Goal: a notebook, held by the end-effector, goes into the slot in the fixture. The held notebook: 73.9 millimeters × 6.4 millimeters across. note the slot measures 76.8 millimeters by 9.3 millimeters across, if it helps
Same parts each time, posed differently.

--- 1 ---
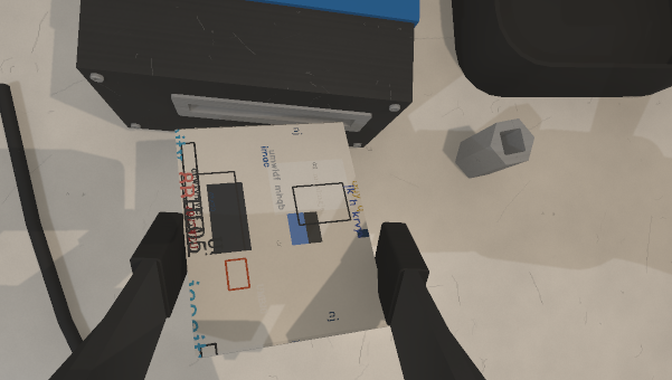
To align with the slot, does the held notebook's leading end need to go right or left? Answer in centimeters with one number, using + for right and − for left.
+0.5
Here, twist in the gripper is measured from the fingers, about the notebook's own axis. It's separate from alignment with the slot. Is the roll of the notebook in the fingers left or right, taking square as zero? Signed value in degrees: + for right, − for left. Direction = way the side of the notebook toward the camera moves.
+7
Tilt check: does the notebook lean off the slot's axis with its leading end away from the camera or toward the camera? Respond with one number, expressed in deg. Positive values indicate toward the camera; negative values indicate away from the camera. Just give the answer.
-15
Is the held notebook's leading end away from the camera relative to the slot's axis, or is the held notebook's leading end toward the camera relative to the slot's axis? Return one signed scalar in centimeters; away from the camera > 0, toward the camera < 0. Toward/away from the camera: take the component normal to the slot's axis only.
-0.8

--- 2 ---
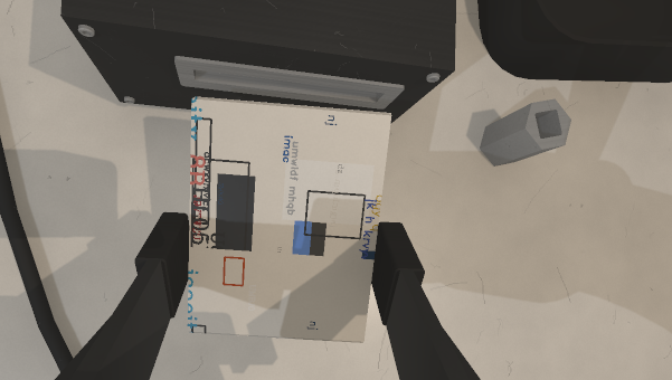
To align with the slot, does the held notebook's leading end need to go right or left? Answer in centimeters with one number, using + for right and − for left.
-0.1
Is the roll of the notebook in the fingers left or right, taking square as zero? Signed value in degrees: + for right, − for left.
0
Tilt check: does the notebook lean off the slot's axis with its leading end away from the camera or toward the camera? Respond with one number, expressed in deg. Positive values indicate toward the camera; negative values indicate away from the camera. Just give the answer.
+15
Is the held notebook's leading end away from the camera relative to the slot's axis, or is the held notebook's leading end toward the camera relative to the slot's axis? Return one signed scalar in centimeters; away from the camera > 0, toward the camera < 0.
-1.2

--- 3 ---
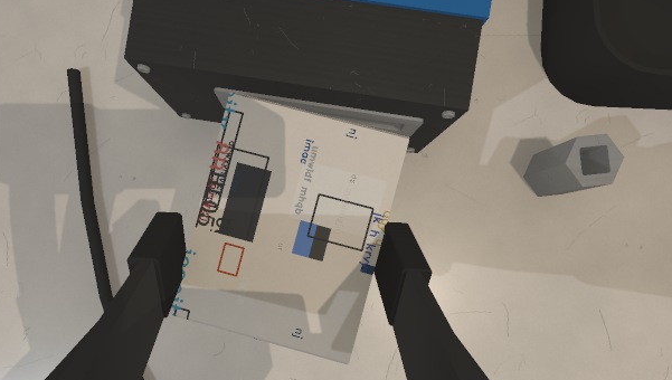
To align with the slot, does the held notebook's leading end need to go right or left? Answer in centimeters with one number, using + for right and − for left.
-0.1
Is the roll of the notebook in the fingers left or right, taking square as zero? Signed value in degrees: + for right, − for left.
-4
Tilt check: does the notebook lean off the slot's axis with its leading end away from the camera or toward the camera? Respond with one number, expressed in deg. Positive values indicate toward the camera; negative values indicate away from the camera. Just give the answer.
0
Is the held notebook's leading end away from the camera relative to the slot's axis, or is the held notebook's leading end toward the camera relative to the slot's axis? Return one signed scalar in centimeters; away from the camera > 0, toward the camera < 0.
-1.6

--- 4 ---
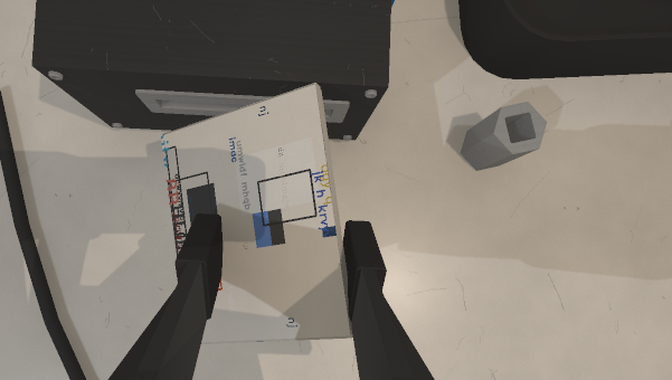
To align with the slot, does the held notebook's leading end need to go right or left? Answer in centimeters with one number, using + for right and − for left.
+0.5
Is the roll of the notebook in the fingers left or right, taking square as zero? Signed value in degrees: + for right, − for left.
-27
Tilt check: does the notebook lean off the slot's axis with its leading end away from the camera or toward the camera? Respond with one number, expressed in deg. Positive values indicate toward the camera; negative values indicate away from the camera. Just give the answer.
-2
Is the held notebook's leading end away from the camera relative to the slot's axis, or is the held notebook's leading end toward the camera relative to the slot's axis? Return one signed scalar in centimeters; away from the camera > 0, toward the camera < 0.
-1.2

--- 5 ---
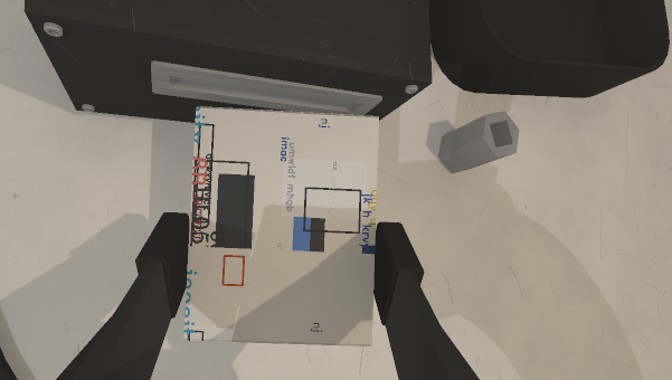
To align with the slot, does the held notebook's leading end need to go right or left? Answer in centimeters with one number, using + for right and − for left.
-0.7
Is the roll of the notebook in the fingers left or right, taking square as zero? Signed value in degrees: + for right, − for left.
0
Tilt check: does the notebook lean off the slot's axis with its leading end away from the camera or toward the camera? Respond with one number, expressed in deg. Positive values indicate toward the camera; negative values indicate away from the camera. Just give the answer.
+2
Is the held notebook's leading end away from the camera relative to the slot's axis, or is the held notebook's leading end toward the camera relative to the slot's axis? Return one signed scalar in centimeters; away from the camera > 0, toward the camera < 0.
+0.5

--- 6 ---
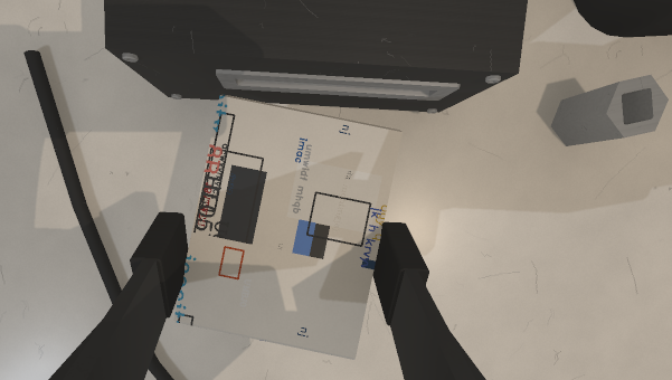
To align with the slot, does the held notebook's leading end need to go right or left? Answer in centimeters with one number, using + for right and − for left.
+0.9
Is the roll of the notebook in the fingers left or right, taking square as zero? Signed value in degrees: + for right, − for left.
-3
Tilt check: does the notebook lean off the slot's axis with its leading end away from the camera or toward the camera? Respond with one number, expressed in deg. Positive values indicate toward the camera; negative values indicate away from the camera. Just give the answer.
-8
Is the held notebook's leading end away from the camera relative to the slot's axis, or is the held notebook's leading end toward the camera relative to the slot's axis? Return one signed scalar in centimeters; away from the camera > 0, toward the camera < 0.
+0.5

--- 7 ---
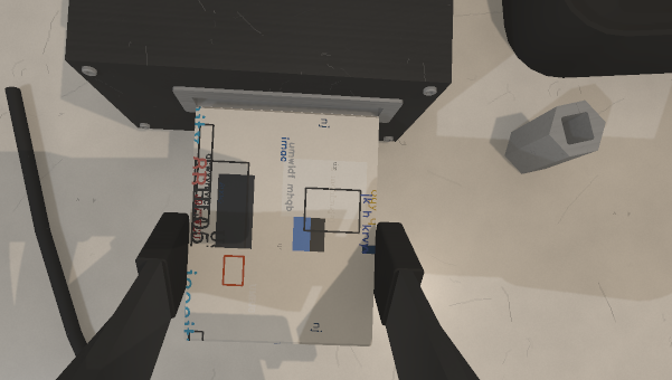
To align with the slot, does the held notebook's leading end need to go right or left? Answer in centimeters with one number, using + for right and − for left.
0.0
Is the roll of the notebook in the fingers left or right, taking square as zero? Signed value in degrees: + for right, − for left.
0
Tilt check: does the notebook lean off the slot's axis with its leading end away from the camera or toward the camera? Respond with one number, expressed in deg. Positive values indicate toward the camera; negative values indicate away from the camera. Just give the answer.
0
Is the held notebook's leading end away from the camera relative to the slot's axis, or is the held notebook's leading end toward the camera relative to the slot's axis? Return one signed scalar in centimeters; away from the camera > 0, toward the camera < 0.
0.0

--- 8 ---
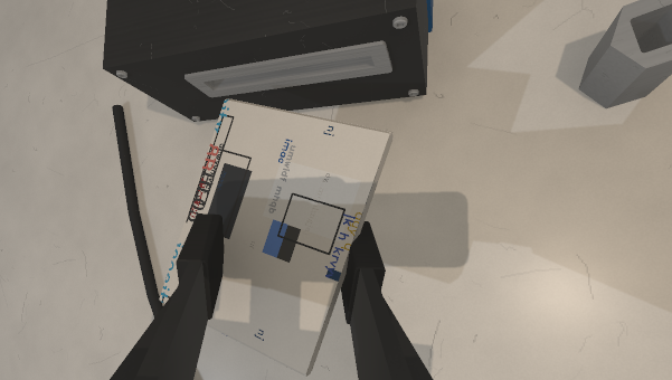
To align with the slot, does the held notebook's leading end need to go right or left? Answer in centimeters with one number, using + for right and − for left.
-0.9
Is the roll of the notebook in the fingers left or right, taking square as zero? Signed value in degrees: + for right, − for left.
-26
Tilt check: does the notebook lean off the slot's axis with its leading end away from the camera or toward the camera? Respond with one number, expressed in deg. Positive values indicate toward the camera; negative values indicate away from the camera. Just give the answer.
+6
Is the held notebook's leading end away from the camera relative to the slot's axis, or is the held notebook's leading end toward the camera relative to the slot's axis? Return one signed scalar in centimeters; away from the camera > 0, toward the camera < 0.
-1.2
